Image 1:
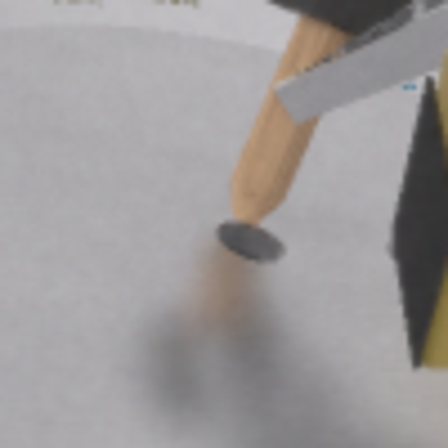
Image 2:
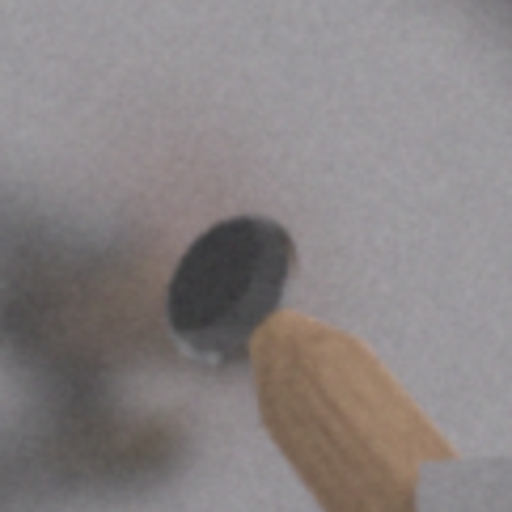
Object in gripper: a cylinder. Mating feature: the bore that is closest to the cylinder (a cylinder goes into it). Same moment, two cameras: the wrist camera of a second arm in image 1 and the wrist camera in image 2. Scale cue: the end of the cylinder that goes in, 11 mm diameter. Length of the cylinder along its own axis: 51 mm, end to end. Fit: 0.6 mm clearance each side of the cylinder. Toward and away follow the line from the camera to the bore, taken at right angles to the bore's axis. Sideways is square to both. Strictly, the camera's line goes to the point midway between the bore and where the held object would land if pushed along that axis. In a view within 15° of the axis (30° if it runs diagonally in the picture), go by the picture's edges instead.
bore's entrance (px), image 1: [250, 241]
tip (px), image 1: [244, 220]
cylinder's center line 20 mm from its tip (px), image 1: [286, 122]
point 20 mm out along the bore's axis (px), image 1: [285, 147]
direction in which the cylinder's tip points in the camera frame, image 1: [-0.39, 0.91, 0.12]
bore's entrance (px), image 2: [234, 289]
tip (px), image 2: [273, 331]
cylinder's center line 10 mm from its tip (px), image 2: [339, 415]
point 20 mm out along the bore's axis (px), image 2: [386, 392]
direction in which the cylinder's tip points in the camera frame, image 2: [-0.59, -0.55, 0.60]
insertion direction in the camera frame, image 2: [-0.63, -0.21, 0.75]
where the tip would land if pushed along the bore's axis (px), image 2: [266, 326]
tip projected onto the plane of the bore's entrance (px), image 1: [242, 225]
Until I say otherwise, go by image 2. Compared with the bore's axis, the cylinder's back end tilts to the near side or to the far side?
far side
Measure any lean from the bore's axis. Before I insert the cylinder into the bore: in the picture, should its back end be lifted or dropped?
Lifted
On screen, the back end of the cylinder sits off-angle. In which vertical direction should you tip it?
Up
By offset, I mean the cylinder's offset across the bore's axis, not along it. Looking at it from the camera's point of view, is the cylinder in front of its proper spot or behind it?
behind
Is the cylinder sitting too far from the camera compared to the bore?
Yes
